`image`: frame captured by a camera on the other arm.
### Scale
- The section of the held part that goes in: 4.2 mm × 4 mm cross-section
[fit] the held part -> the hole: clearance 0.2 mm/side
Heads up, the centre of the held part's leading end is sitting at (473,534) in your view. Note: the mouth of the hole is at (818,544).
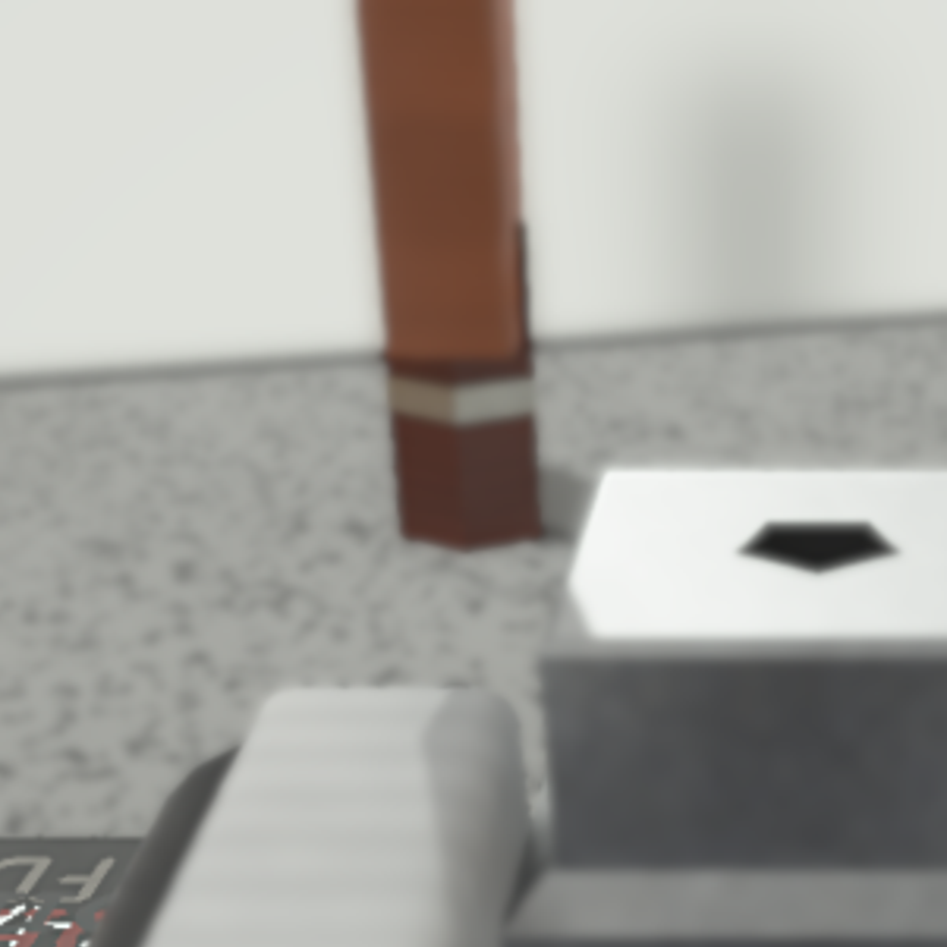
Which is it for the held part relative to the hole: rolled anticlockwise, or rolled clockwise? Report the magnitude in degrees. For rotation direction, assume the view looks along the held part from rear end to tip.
4° anticlockwise
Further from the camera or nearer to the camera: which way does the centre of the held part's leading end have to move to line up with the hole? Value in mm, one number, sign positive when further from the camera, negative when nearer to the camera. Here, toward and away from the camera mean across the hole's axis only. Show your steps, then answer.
Tip at (473,534), hole at (818,544)
Gap along the axis ≈ 0.3 mm
Pushed straight in, it lands at (473,543)
Its miss has a component of 12.5 px further from the camera
Scale that way ≈ 11.34 px/mm
Offset = 12.5 / 11.34 = 1.1 mm
Answer: -1.1
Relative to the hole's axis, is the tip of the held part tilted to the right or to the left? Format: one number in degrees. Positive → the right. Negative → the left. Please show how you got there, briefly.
Tip at (473,534)
10 mm back along its center line: (450,172)
If it were straight, that would be at (436,174)
The difference has a component of 13.1 px to the right
At about 37.49 px/mm, that's 13.1 / 37.49 = 0.3 mm
Its rear end leans asin(0.3 / 10) = 2° that way, so its tip points to the left
Answer: -2
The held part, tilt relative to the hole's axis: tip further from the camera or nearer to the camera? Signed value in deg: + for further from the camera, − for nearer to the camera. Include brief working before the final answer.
If it were straight, the held part would be seen about 71° from end-on
It's seen about 73° from end-on
Its rear end leans 73 - 71 = 2° further from the camera, so its tip points nearer to the camera
Answer: -2
